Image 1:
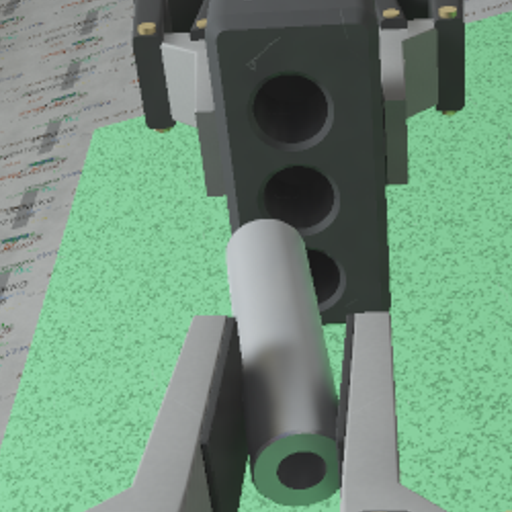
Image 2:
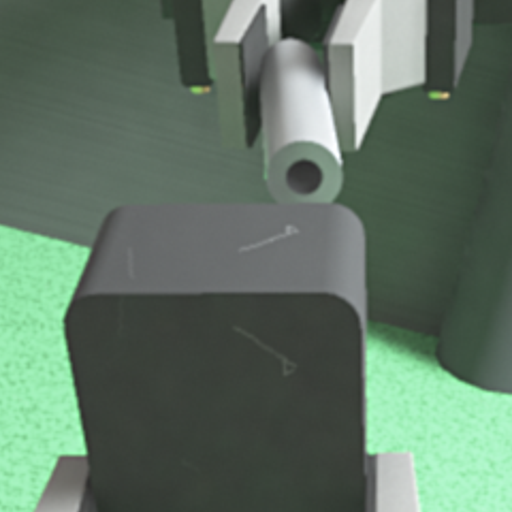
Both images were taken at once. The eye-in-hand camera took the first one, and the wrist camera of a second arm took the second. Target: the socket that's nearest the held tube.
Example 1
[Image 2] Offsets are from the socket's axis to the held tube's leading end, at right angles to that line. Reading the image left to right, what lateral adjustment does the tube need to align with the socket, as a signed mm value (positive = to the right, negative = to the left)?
-4.3 mm
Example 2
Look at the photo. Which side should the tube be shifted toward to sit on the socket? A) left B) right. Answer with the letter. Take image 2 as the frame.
A
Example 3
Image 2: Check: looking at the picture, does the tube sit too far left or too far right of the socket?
Too far right
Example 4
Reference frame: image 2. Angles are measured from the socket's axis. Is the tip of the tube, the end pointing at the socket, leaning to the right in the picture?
Yes
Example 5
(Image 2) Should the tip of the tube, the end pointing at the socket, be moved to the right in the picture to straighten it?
No
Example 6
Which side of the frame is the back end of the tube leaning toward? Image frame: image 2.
Left
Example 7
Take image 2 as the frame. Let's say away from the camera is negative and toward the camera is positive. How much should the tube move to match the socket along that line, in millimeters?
-0.9 mm
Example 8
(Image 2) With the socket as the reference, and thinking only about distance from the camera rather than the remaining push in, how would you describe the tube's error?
Closer to the camera than the target
